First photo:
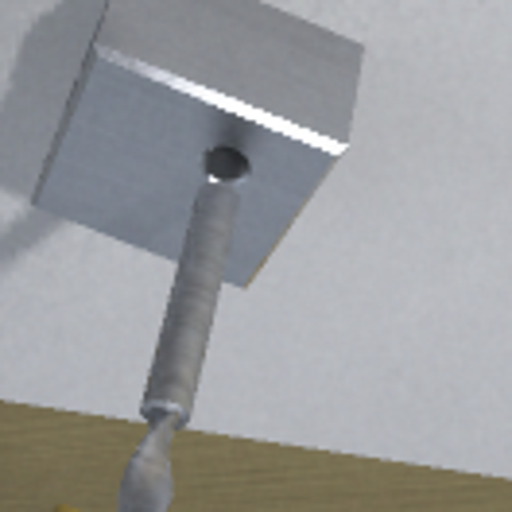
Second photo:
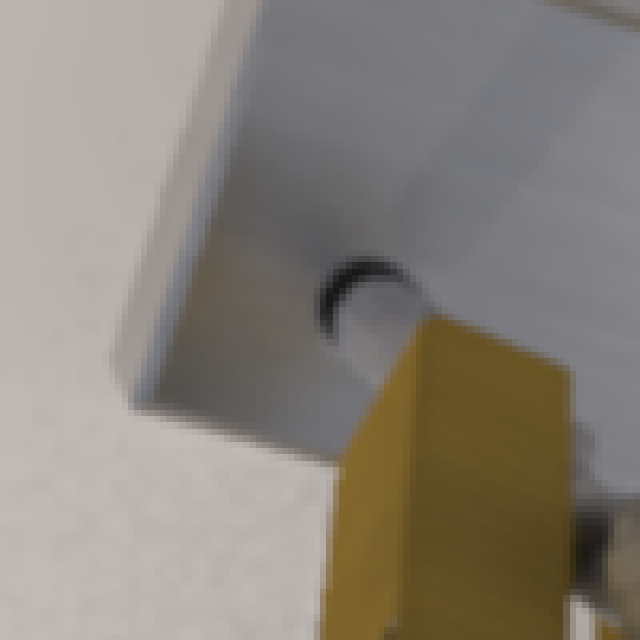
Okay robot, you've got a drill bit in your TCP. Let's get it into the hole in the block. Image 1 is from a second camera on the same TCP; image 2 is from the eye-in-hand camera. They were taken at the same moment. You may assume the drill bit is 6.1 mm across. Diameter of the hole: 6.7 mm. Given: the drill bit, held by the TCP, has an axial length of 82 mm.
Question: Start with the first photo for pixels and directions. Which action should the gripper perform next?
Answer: It's lined up and straight, so push it straight in.
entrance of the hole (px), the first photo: (224, 166)
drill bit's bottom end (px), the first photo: (219, 194)
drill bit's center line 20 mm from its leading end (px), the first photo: (191, 308)
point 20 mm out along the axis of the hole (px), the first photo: (197, 276)
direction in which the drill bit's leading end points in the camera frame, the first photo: [0.22, -0.79, 0.58]
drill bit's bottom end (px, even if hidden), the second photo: (380, 323)
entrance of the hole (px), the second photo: (370, 310)
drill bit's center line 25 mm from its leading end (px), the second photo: (449, 386)
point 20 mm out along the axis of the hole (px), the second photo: (421, 356)
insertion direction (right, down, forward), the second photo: [-0.22, -0.02, 0.98]
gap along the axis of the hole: 0.55 cm
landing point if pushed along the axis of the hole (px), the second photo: (367, 311)
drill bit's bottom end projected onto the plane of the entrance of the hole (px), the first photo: (226, 165)
